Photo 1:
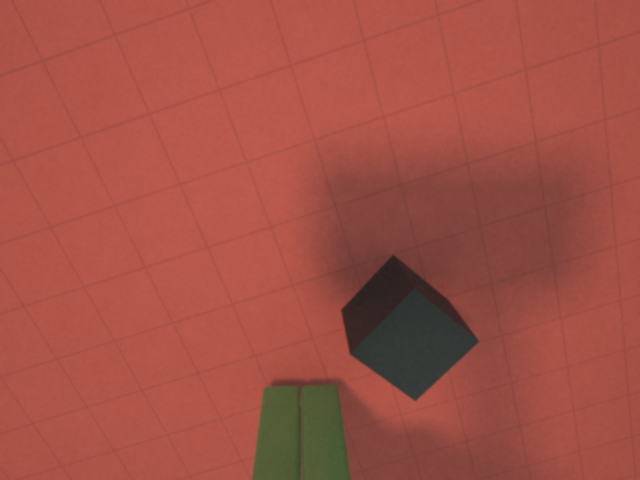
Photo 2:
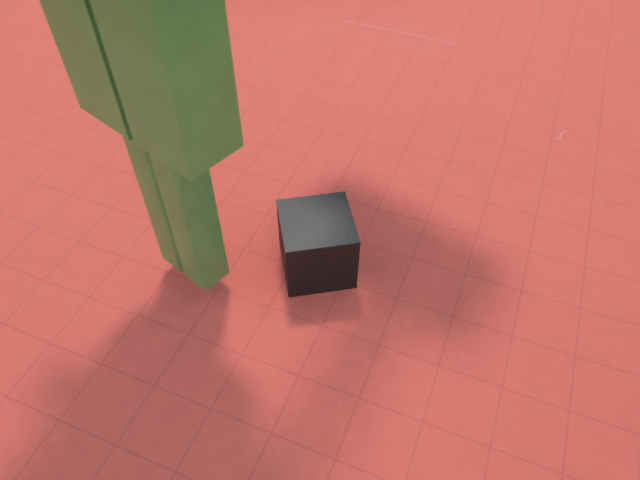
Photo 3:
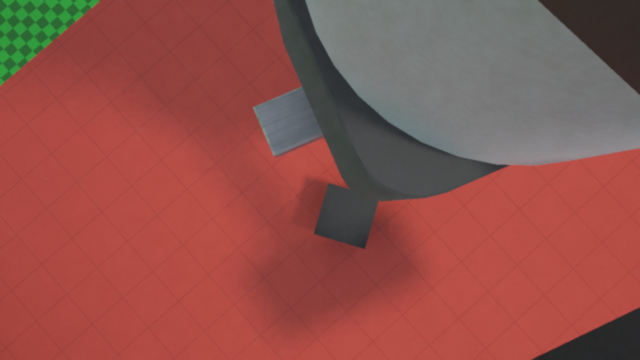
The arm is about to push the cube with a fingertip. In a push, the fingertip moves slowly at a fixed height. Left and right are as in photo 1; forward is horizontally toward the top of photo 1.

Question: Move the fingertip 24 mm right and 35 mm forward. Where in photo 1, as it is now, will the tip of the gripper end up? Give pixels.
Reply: (383, 296)

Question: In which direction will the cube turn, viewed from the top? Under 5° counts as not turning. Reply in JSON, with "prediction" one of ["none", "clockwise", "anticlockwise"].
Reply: {"prediction": "clockwise"}
